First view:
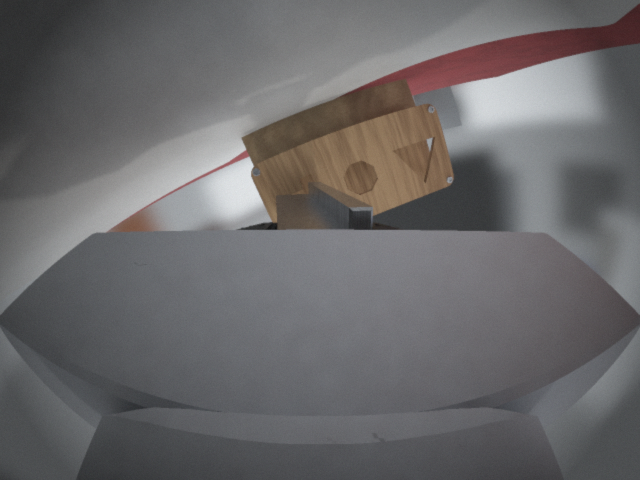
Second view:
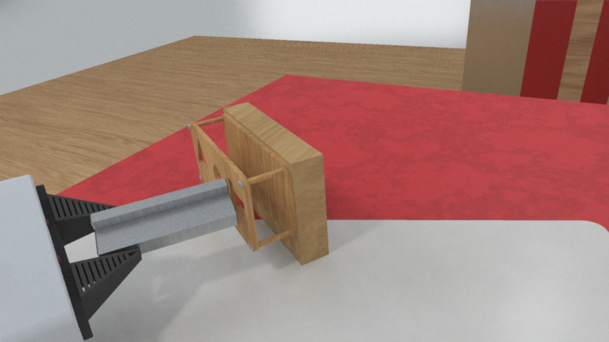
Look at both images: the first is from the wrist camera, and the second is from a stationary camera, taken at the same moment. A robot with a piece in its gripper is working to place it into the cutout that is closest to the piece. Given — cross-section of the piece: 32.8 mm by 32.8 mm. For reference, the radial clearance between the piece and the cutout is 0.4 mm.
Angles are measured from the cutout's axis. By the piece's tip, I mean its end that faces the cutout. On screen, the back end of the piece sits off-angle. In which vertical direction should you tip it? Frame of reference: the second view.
Down

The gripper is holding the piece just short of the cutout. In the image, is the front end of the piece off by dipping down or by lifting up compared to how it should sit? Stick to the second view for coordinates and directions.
down

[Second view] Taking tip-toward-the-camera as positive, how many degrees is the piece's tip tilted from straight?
7 degrees

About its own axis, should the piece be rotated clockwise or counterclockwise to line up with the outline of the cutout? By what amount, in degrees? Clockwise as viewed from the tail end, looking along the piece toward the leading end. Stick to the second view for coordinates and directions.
Counterclockwise, 21 degrees

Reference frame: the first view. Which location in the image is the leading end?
(298, 204)

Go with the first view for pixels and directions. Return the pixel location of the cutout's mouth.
(298, 202)

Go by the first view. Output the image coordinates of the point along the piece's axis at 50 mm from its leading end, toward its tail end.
(306, 218)

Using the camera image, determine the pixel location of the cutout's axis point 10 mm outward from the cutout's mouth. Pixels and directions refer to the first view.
(298, 205)

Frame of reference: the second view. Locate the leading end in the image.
(232, 204)

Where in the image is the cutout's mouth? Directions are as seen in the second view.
(237, 202)

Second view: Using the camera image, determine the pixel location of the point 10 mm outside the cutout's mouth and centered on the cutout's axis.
(226, 205)

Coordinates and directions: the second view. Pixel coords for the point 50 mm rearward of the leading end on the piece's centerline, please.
(172, 221)

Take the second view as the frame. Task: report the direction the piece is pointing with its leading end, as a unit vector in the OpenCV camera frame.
[0.92, -0.26, 0.28]

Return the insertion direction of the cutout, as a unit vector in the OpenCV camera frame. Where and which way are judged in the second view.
[0.88, -0.29, 0.39]

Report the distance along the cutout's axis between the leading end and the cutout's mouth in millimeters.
4.7 mm

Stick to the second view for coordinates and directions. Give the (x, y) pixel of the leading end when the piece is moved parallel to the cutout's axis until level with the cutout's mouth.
(237, 202)

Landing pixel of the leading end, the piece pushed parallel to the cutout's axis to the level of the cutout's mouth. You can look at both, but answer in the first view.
(298, 202)
